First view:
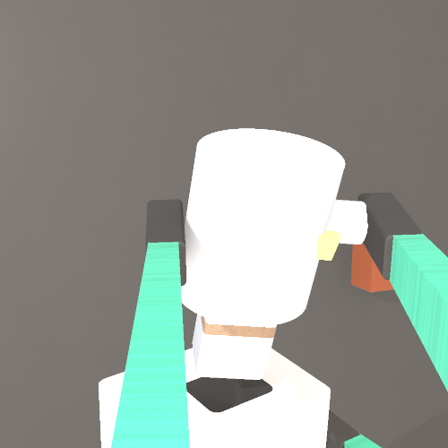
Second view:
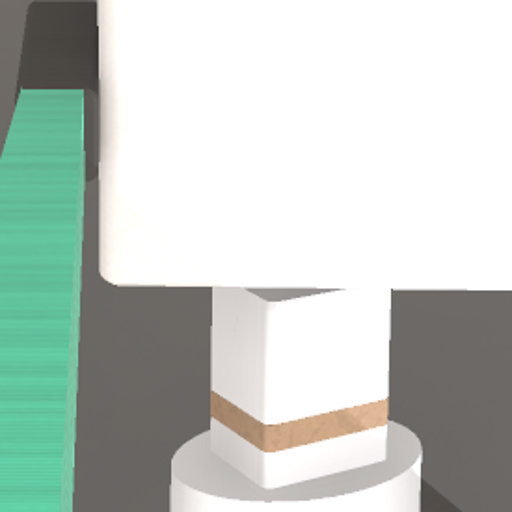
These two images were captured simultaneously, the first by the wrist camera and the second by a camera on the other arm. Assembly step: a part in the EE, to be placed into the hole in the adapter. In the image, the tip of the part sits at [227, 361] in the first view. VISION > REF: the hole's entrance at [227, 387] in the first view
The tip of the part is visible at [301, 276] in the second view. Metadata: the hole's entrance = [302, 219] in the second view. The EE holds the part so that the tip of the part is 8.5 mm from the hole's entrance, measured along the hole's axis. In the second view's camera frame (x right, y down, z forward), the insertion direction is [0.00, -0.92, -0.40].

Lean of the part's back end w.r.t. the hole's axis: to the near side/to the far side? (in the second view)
Near side
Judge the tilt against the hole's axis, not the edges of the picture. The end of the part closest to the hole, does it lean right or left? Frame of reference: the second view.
It leans left.
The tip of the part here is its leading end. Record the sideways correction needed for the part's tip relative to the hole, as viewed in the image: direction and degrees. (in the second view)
Right, 2°
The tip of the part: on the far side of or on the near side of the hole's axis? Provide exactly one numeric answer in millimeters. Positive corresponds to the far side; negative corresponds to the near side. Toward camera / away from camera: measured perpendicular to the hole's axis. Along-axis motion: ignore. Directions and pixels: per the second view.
0
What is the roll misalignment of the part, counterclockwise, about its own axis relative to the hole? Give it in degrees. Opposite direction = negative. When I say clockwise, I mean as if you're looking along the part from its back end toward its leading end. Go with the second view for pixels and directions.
-30
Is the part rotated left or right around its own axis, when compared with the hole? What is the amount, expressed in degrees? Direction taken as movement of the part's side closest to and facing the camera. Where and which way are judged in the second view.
Right, 30 degrees
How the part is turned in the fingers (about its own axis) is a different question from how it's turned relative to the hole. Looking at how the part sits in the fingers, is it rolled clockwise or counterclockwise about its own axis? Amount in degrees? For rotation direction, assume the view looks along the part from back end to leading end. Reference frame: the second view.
Counterclockwise, 2 degrees
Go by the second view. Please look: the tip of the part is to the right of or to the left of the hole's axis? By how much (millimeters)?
0 mm
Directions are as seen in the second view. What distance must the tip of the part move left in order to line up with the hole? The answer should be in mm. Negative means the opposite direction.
0
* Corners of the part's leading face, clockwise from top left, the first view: [193, 343], [255, 346], [262, 380], [197, 376]
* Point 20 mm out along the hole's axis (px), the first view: [229, 325]
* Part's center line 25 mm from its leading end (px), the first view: [241, 291]
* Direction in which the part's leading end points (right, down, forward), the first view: [-0.10, 0.83, 0.55]
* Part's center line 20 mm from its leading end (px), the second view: [298, 424]
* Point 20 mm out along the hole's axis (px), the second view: [295, 353]
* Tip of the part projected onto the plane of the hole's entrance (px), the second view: [304, 217]
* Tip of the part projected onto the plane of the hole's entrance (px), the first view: [226, 386]
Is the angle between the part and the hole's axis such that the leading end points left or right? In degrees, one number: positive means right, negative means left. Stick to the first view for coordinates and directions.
-8
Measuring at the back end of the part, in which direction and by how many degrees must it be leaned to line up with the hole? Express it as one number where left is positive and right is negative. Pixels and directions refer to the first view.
+8°
